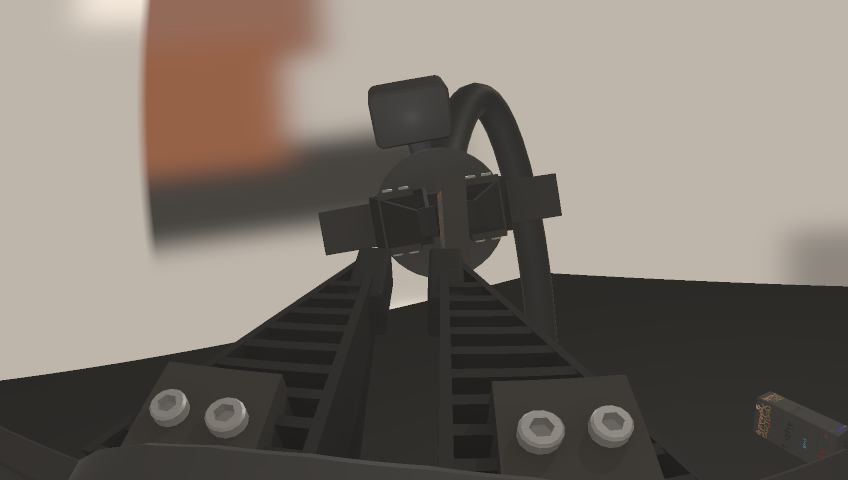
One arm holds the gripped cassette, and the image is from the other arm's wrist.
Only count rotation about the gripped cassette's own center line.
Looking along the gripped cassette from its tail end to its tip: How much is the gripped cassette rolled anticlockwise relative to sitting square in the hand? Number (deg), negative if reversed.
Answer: +6
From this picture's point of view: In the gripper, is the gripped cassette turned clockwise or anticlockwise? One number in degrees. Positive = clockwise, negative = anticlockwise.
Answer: +6
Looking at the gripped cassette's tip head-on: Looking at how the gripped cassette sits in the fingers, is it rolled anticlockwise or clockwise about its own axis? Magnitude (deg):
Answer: 6° clockwise
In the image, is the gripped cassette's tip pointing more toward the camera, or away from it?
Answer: Toward
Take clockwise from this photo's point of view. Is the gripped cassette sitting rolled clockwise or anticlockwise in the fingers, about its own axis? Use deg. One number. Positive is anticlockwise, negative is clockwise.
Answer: -6
